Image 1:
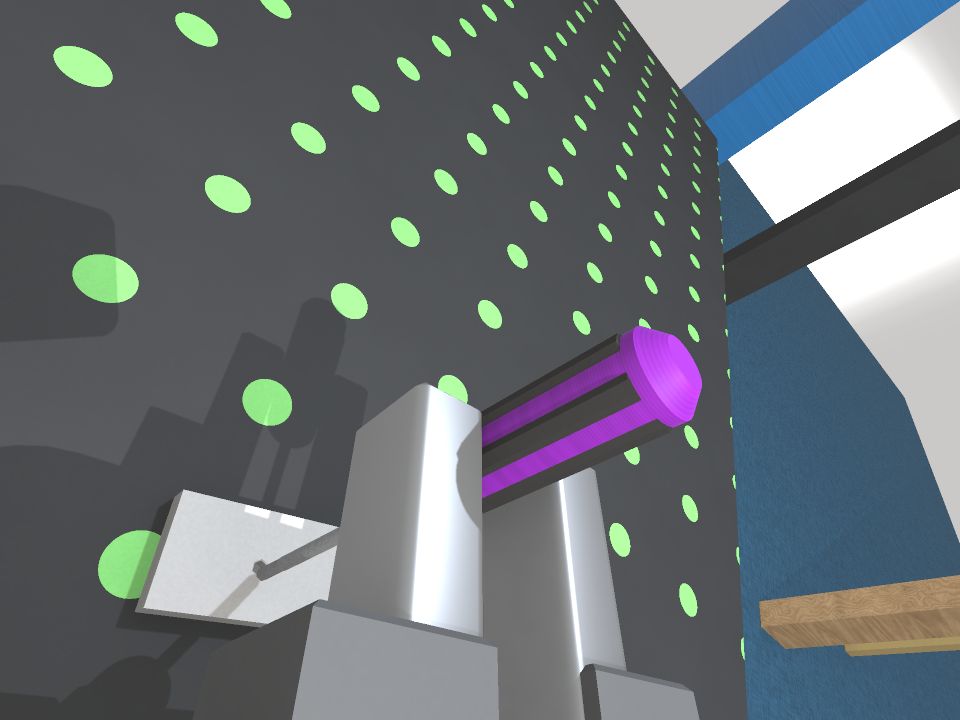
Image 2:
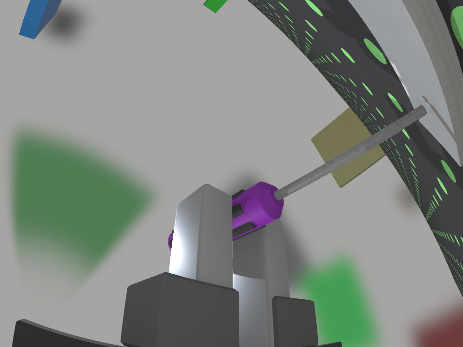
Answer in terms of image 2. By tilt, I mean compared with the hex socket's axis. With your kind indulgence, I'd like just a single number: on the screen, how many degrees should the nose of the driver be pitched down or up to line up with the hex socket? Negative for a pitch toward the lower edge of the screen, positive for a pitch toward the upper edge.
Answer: +7°
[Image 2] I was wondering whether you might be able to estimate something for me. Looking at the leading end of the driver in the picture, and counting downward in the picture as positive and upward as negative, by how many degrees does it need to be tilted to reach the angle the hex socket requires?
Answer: -7°
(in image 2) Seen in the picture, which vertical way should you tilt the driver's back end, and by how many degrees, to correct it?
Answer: Down, 7°
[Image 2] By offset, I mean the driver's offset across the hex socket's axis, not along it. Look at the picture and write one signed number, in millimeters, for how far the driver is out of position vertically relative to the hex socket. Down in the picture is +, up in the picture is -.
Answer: +1 mm
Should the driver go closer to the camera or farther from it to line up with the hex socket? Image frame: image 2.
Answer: Farther
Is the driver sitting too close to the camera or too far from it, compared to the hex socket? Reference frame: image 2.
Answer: Too close
